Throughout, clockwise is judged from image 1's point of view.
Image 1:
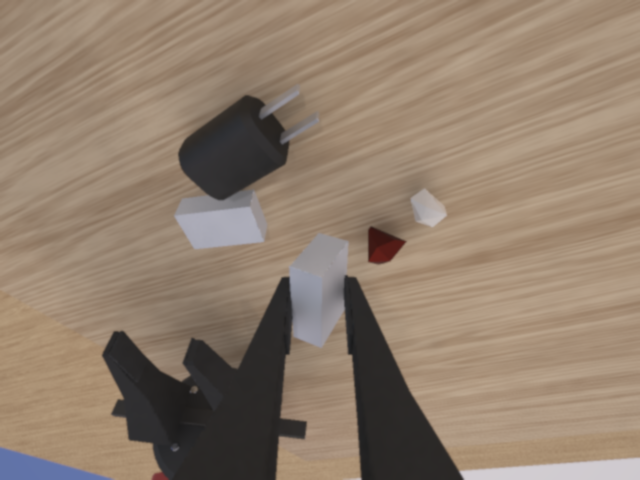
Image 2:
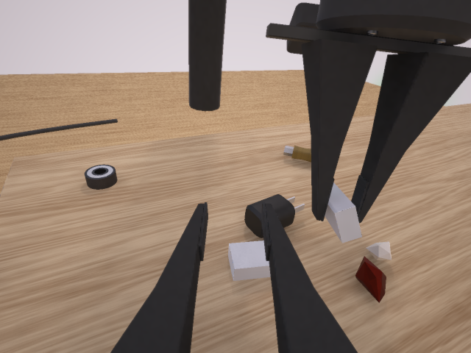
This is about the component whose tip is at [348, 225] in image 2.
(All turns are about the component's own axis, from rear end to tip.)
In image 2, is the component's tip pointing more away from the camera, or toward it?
toward

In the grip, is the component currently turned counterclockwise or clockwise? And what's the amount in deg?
clockwise, 26.3°

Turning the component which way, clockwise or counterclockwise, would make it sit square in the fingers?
counterclockwise
